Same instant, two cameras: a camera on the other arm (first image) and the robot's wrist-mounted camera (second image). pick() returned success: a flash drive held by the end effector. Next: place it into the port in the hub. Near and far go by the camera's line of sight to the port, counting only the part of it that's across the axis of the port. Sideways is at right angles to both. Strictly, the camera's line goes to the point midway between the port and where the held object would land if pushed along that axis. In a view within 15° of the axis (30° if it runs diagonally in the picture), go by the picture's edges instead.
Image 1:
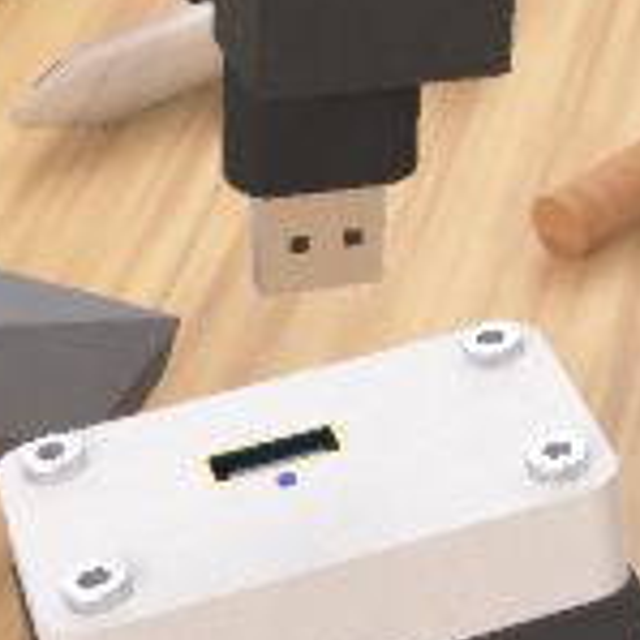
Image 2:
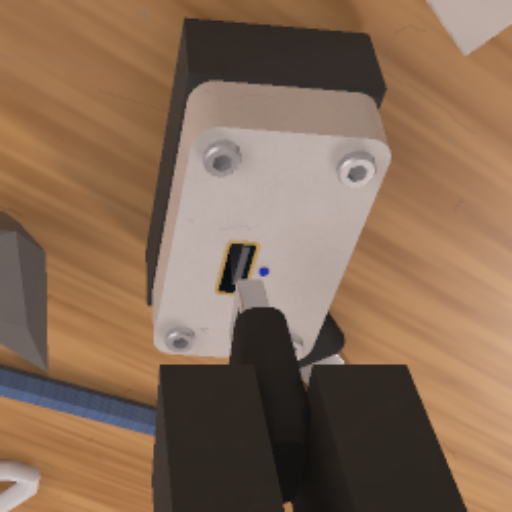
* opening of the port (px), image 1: (274, 453)
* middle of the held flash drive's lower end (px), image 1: (317, 281)
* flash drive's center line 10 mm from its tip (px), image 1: (319, 192)
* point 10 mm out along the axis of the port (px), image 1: (258, 371)
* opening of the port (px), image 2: (236, 269)
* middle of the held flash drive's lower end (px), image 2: (245, 307)
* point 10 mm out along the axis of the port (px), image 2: (241, 306)
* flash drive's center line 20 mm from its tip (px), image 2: (261, 382)
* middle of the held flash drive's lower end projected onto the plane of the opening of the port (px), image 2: (237, 239)
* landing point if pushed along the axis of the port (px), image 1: (342, 427)
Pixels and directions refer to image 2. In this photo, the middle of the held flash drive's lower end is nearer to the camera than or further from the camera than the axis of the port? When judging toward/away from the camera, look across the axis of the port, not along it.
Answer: nearer
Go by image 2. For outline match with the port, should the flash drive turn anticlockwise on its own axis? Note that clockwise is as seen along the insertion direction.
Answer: no
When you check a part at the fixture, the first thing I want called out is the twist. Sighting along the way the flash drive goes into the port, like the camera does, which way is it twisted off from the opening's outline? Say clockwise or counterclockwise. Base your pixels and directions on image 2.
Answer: counterclockwise
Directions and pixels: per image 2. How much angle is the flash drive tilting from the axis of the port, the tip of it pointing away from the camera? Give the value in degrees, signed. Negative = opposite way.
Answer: +9
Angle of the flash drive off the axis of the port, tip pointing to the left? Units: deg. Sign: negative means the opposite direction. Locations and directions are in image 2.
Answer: +3
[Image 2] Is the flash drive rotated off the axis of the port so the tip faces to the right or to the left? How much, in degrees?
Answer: 3° left
